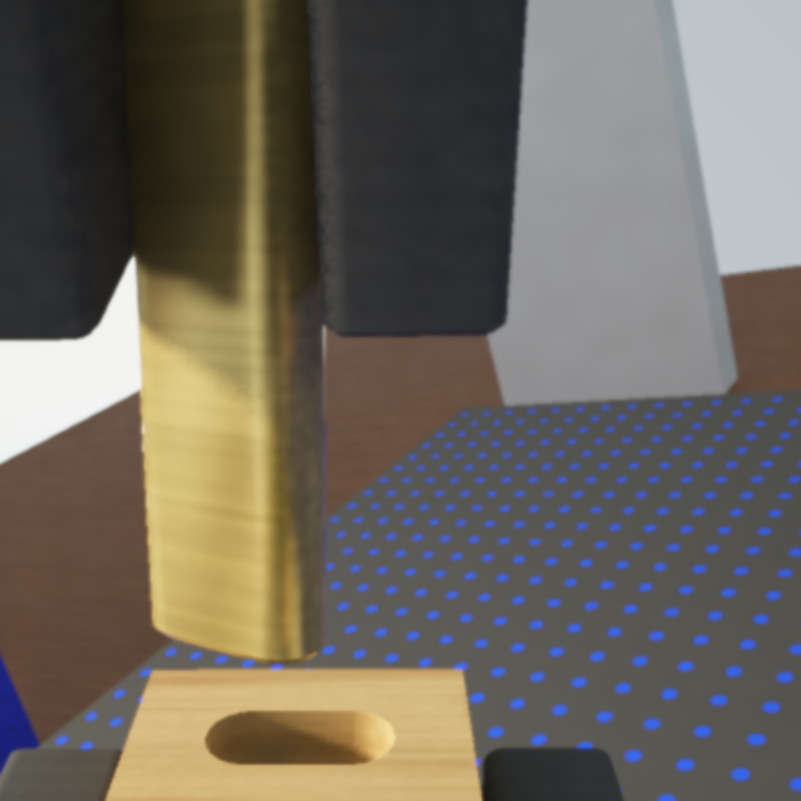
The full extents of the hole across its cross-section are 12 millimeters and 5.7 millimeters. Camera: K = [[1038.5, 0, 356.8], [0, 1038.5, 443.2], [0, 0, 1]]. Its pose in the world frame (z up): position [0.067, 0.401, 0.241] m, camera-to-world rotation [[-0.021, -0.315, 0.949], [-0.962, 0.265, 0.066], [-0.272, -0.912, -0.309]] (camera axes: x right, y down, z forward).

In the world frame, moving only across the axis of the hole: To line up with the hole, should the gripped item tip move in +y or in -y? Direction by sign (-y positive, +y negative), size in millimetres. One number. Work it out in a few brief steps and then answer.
Move right ≈ 3.5 mm, along [0.08, -0.96, -0.26]
Move away from the camera ≈ -0.2 mm, along [1.00, 0.07, 0.05]
y: 3.5 × -0.96 + -0.2 × 0.07 = -3.4 mm
Answer: 3.4
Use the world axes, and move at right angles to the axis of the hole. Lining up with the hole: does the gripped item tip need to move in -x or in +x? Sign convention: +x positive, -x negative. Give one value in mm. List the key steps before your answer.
Move right ≈ 3.5 mm, along [0.08, -0.96, -0.26]
Move away from the camera ≈ -0.2 mm, along [1.00, 0.07, 0.05]
x: 3.5 × 0.08 + -0.2 × 1.0 = 0.1 mm
Answer: 0.1
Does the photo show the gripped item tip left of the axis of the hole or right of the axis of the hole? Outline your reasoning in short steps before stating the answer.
Tip at (238, 637), hole at (299, 736)
Gap along the axis ≈ 7.4 mm
Pushed straight in, it lands at (244, 739)
Its miss has a component of 55.0 px left
Scale that way ≈ 15.9 px/mm
Offset = 55.0 / 15.9 = 3.5 mm
Answer: Left
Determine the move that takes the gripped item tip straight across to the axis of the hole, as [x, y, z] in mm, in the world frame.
[0.1, -3.3, -0.9]
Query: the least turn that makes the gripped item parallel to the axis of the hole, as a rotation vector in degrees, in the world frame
[-1, -6, -2]
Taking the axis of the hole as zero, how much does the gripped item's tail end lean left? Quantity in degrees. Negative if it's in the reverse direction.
-1
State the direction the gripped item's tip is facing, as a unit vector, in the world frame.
[-0.07, 0.27, -0.96]
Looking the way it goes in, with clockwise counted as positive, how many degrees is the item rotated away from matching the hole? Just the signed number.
+29
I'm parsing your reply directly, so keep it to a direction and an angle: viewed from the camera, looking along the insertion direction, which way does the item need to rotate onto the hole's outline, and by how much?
counterclockwise 29°
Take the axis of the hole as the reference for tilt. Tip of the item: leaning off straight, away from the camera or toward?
Toward
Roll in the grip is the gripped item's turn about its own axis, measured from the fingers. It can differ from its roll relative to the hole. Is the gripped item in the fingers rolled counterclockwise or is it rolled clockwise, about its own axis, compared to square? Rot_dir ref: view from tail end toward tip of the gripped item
Clockwise
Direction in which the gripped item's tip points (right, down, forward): [0.00, 0.97, 0.25]
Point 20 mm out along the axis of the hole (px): (288, 439)
